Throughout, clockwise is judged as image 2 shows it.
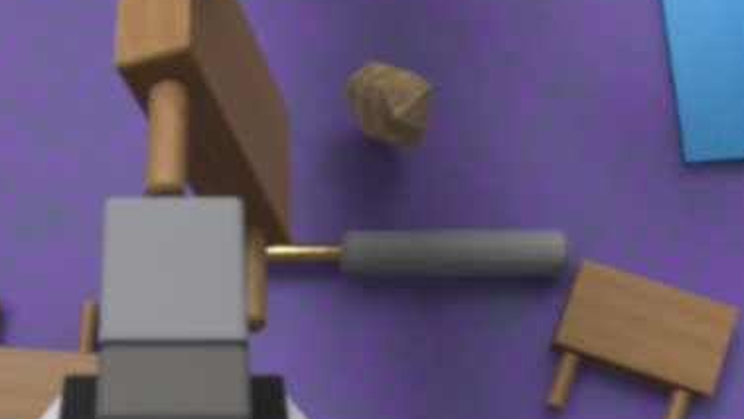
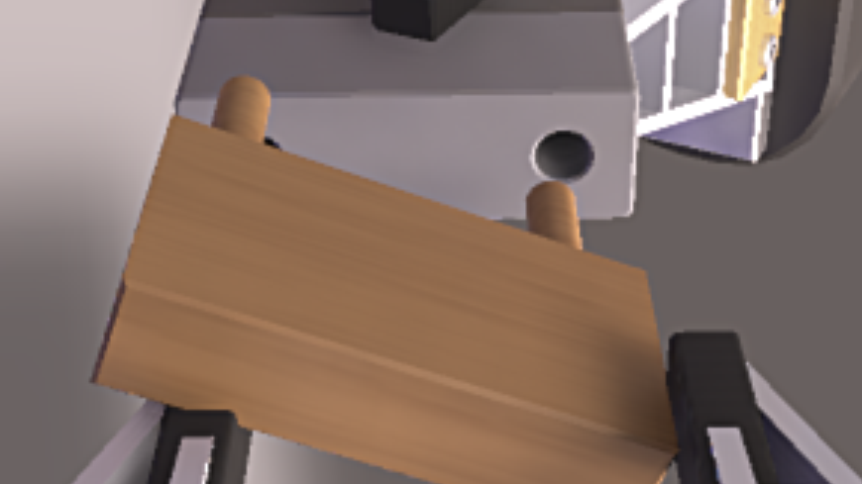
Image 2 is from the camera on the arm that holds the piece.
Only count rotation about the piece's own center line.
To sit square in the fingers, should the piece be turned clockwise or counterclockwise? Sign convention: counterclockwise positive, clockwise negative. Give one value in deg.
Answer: 22
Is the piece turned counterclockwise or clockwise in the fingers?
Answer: clockwise
